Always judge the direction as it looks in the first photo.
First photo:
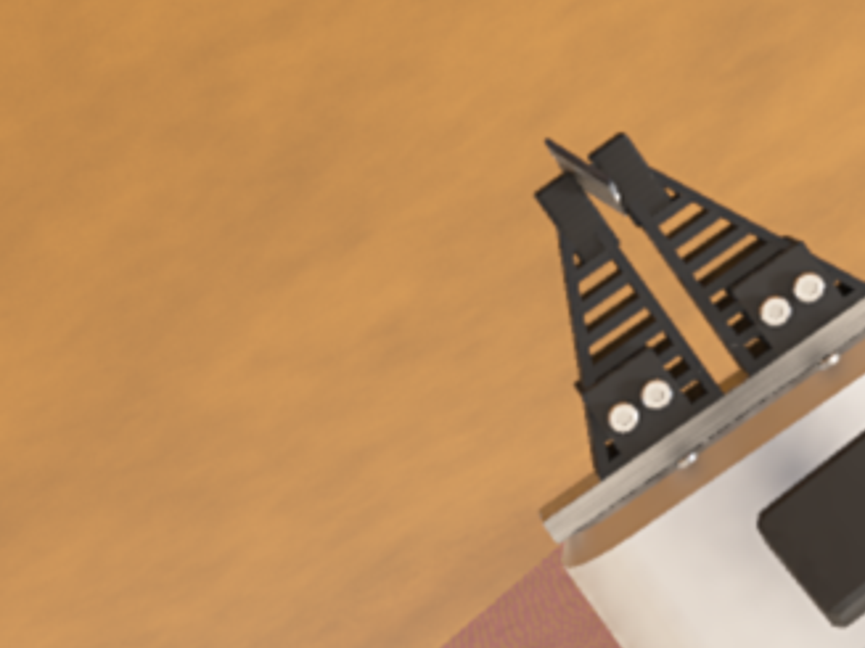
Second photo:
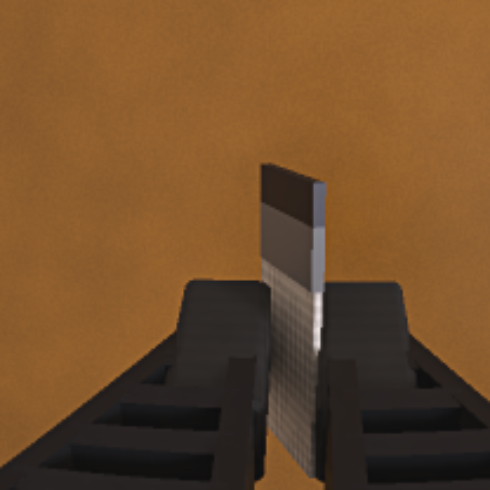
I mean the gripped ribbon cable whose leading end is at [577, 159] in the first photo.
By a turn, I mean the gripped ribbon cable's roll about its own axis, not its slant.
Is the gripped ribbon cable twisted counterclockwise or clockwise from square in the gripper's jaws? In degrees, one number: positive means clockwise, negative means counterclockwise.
-20
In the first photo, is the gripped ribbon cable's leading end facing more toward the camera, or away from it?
Toward
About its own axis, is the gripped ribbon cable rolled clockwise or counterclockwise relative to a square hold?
Counterclockwise
